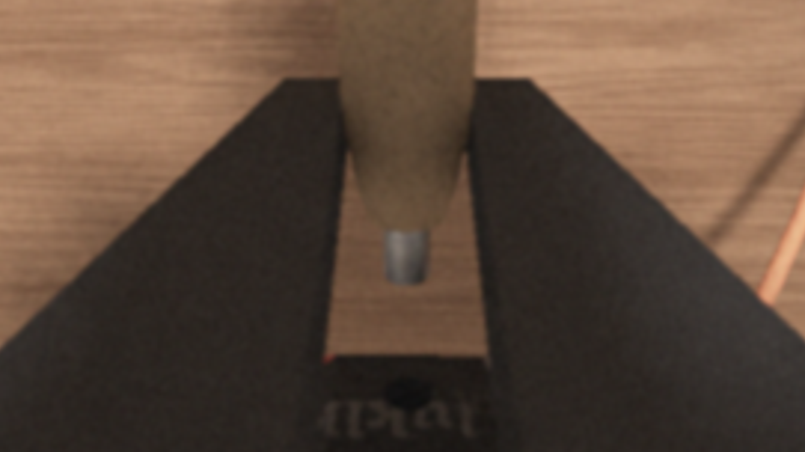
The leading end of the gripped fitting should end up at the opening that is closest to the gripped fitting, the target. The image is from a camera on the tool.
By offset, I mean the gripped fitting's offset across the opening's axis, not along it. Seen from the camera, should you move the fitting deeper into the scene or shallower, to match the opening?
Shallower
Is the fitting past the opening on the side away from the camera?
Yes
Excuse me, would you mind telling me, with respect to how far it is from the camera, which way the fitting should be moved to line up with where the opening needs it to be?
Nearer the camera
